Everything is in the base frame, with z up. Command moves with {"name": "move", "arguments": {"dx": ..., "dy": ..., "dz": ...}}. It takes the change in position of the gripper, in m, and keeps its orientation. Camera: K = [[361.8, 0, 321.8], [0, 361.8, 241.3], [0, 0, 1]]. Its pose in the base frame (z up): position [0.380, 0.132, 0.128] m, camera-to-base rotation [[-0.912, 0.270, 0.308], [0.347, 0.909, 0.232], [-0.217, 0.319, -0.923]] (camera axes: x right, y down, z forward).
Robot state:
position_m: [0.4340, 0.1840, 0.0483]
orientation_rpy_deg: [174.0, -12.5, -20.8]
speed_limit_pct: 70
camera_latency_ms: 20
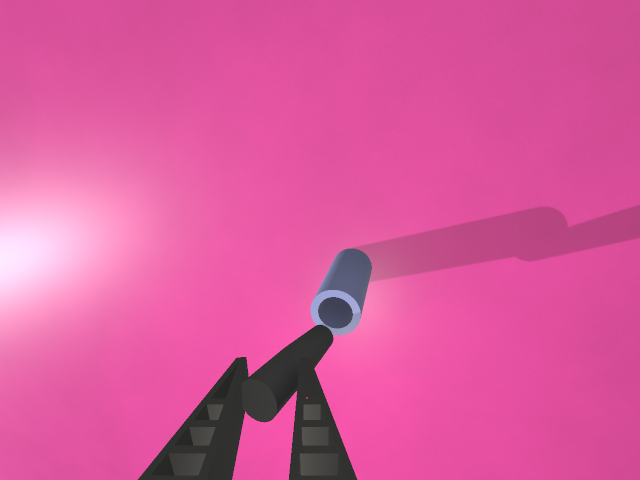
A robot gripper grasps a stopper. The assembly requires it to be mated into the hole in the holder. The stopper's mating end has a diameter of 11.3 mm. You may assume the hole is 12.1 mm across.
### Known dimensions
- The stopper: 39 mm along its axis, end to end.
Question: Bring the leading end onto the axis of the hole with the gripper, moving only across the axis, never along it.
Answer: {"name": "move", "arguments": {"dx": -0.0073, "dy": -0.0070, "dz": 0.0000}}
